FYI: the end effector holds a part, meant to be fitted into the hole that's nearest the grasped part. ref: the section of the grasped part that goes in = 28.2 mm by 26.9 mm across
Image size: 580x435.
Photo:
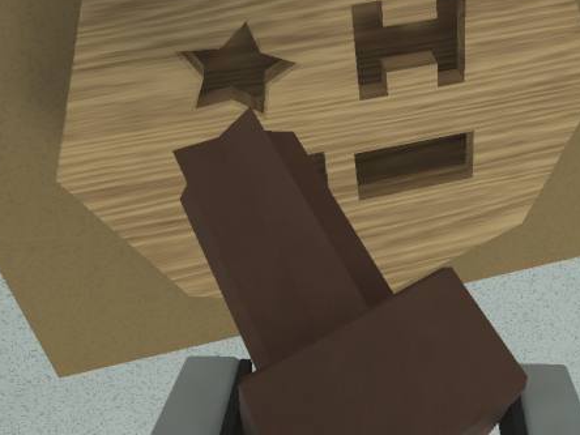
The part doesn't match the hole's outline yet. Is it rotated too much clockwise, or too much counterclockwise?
It's rotated too much clockwise.
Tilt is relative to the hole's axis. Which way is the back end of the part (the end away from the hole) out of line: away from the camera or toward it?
Away from the camera
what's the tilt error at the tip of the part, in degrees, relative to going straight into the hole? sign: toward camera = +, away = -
+14°
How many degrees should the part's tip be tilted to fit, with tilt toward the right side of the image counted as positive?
21°
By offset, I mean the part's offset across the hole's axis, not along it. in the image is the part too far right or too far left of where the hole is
too far left
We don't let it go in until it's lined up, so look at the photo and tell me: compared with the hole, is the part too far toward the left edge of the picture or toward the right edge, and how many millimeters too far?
Toward the left edge, 2.2 mm
